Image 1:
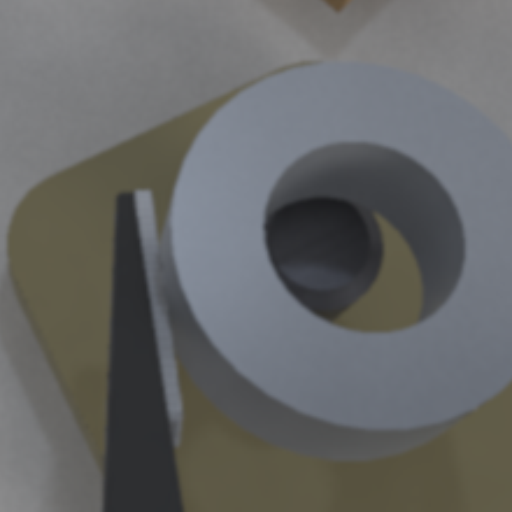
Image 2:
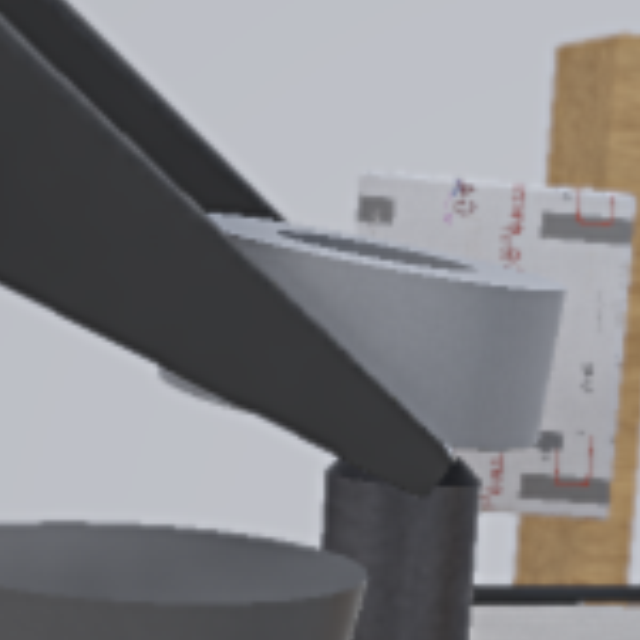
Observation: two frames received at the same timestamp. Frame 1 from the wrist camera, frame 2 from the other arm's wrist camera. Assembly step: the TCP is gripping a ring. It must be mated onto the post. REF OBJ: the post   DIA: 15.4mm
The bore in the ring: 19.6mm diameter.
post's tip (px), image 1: (319, 239)
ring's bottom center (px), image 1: (330, 282)
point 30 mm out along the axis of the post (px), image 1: (382, 163)
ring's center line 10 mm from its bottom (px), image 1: (351, 252)
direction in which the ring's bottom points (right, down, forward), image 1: [-0.02, 0.44, 0.90]
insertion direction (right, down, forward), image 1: [0.00, 0.35, 0.94]
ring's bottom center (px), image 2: (350, 408)
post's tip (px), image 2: (405, 454)
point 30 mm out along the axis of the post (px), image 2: (427, 146)
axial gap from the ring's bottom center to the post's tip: 4.1 mm
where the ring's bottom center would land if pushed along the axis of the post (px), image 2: (347, 450)
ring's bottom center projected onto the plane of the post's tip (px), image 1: (323, 290)
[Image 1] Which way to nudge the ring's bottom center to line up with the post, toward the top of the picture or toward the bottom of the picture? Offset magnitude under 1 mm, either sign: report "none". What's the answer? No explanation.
up
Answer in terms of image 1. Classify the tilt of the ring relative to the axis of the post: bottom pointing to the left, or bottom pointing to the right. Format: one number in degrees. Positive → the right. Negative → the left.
-1
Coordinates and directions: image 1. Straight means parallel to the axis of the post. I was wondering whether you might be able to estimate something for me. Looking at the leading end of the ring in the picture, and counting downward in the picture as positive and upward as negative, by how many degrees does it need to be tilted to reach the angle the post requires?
-6°
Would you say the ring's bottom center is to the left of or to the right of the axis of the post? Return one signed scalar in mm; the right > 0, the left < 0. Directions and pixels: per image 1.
0.1
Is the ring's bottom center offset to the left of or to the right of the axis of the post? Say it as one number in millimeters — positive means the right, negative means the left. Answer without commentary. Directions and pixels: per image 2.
-5.7
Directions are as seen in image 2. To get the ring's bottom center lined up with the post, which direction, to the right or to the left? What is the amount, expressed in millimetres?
5.7 mm right
